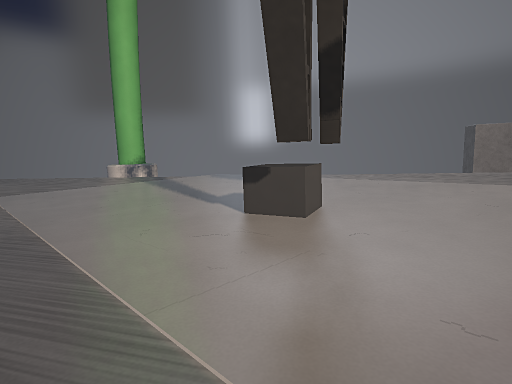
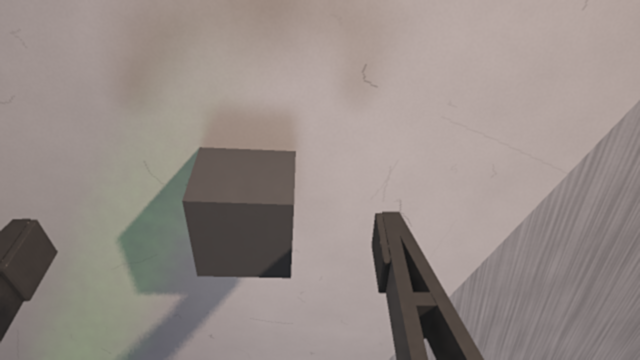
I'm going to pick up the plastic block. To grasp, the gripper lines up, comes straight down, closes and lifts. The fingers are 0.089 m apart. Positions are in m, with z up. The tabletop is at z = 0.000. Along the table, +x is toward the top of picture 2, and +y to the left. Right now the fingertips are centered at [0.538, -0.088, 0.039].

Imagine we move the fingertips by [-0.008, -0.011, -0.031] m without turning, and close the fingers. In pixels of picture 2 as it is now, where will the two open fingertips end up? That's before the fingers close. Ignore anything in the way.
[133, 180] and [391, 176]

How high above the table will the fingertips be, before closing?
0.008 m

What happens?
It's held firmly, and lifts cleanly.

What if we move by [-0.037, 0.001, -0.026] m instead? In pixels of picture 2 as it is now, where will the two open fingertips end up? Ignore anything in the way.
[117, 247] and [352, 242]

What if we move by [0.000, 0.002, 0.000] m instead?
[42, 235] and [366, 229]

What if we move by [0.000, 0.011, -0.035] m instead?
[64, 158] and [329, 153]

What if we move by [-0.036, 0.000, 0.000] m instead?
[95, 308] and [363, 302]

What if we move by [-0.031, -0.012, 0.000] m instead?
[127, 299] and [402, 292]

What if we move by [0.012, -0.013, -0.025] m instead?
[116, 144] and [410, 139]
